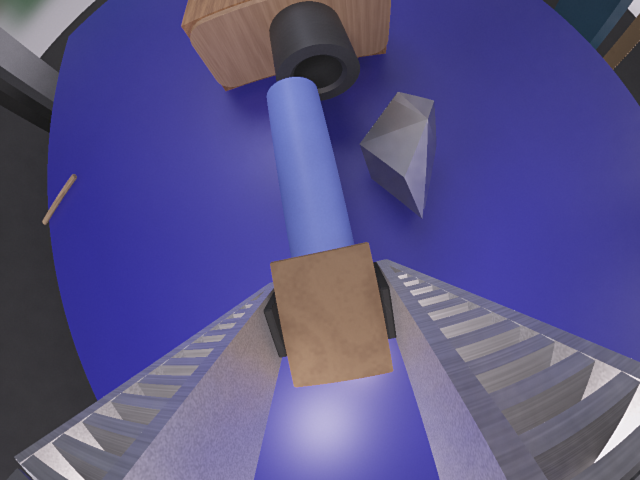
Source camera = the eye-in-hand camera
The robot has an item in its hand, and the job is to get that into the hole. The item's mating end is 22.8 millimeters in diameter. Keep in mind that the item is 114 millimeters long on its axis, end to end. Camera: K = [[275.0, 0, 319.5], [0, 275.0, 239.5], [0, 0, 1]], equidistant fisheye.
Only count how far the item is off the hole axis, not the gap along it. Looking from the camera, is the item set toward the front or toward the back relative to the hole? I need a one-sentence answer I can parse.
It is set toward the front.
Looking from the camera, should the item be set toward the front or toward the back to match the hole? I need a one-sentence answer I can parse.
It should be set toward the back.
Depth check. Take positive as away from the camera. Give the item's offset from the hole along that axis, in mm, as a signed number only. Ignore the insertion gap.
-7
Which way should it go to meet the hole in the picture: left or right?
Right
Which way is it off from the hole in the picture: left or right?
Left
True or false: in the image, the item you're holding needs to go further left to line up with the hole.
False
